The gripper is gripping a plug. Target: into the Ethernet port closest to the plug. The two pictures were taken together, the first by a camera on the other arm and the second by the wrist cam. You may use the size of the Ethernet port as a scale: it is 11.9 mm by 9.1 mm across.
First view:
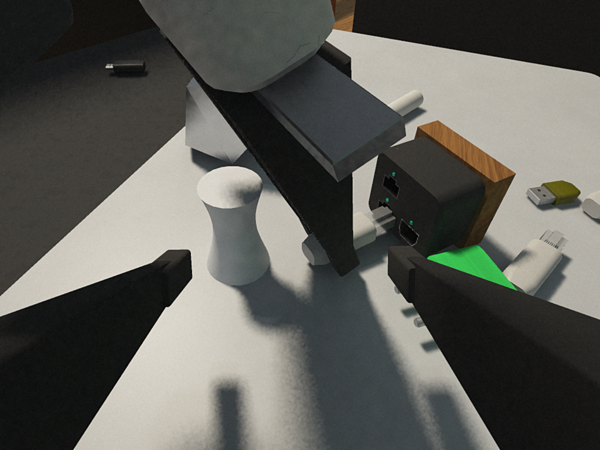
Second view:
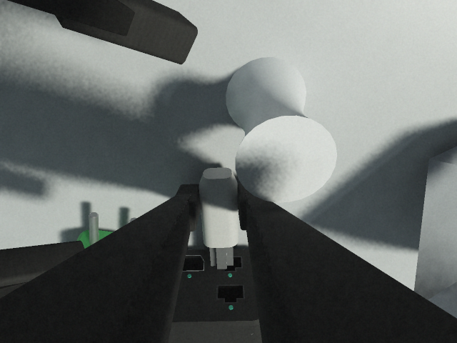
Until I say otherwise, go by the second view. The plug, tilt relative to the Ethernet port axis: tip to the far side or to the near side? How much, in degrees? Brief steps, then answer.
If it were straight, the plug would be seen about 42° from end-on
It's seen about 45° from end-on
Its rear end leans 45 - 42 = 3° to the far side, so its tip points to the near side
=> Near side, 3°

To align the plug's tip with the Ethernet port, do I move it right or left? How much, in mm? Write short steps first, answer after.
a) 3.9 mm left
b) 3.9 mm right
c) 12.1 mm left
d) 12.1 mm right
Tip at [222, 261], Ethernet port at [229, 262]
Gap along the axis ≈ 0.4 mm
Pushed straight in, it lands at [222, 261]
Its miss has a component of 7.5 px left
Scale that way ≈ 1.92 px/mm
Offset = 7.5 / 1.92 = 3.9 mm
=> b

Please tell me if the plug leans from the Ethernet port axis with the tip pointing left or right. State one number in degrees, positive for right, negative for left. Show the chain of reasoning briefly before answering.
Tip at [222, 261]
50 mm back along its center line: [217, 179]
If it were straight, that would be at [220, 182]
The difference has a component of 2.3 px left
At about 2.25 px/mm, that's 2.3 / 2.25 = 1.0 mm
Its rear end leans asin(1.0 / 50) = 1° that way, so its tip points right
=> 1

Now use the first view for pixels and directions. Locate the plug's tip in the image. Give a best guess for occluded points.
[388, 216]

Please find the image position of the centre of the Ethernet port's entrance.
[384, 211]

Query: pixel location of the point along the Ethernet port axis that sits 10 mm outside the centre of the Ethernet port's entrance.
[370, 216]

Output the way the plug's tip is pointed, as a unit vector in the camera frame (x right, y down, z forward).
[0.86, -0.37, 0.35]

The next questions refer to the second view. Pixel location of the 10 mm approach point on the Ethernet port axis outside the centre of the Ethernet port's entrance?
[229, 248]

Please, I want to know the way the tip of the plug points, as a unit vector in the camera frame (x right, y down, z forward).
[0.03, 0.87, 0.49]

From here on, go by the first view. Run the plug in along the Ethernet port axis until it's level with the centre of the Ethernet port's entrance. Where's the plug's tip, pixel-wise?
[389, 215]

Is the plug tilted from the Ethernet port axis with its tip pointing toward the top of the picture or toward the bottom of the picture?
Up

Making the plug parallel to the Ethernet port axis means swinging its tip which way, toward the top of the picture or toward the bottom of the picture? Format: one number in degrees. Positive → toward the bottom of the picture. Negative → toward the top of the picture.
3

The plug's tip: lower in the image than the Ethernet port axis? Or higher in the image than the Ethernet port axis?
Lower

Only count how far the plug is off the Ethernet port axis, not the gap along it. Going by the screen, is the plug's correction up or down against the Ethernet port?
The correction is up on the screen.
